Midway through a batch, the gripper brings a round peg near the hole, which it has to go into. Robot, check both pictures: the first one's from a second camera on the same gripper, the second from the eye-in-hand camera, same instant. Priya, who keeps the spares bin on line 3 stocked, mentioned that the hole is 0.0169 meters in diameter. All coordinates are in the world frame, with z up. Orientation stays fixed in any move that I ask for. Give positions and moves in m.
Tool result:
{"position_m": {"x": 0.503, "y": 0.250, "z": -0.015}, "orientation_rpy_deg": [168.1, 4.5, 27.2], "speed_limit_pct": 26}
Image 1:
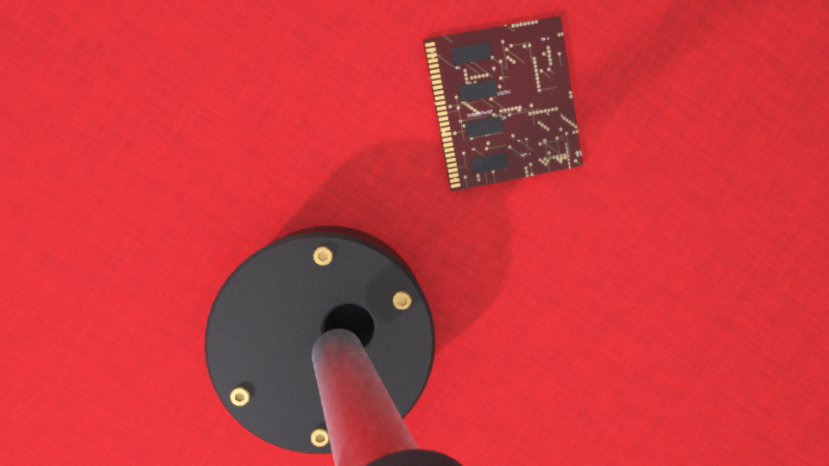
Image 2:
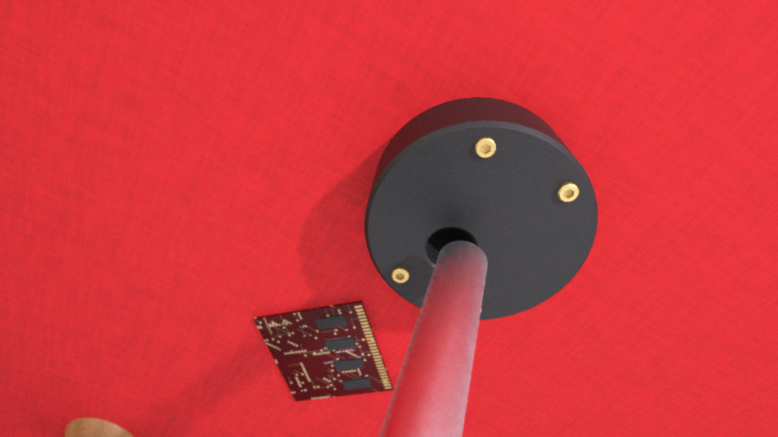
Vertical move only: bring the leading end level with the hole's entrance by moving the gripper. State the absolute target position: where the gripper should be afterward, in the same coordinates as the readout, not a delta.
{"x": 0.503, "y": 0.250, "z": -0.027}
